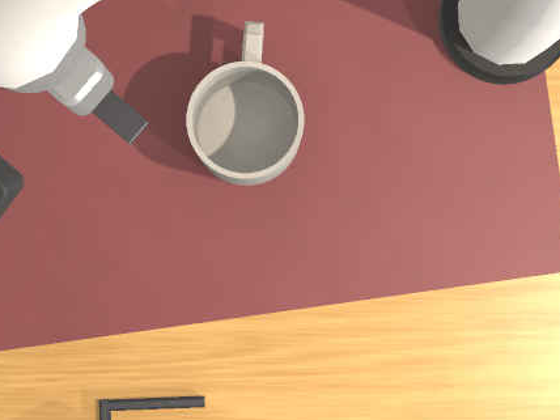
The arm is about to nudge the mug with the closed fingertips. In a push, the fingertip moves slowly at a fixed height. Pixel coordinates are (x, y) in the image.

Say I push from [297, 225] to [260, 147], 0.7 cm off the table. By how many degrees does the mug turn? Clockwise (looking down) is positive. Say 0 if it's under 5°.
0
